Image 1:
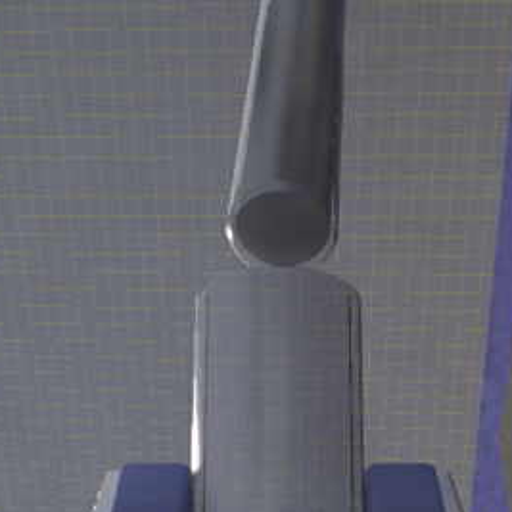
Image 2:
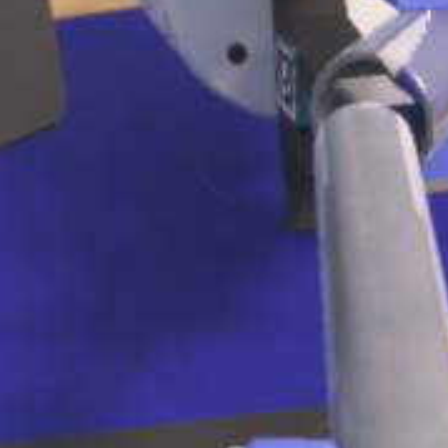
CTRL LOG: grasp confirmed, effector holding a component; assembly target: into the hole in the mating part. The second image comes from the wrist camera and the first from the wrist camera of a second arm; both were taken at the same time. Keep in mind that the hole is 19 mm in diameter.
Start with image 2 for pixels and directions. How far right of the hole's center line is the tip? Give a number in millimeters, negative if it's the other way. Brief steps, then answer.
Tip at (363, 150), hole at (370, 121)
Gap along the axis ≈ 11.4 mm
Pushed straight in, it lands at (387, 126)
Its miss has a component of 16.8 px right
Scale that way ≈ 5.86 px/mm
Offset = 16.8 / 5.86 = 2.9 mm
Answer: +2.9
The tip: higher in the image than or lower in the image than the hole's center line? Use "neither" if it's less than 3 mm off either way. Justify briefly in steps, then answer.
Tip at (363, 150), hole at (370, 121)
Gap along the axis ≈ 11.4 mm
Pushed straight in, it lands at (387, 126)
Its miss has a component of 3.4 px down in the image
Scale that way ≈ 6.28 px/mm
Offset = 3.4 / 6.28 = 0.5 mm
Answer: neither
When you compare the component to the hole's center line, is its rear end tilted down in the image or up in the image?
Down
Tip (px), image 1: (282, 235)
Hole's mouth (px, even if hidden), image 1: (278, 303)
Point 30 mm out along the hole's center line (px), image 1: (278, 102)
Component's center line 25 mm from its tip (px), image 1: (292, 132)
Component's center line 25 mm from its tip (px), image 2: (374, 226)
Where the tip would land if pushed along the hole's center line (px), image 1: (282, 313)
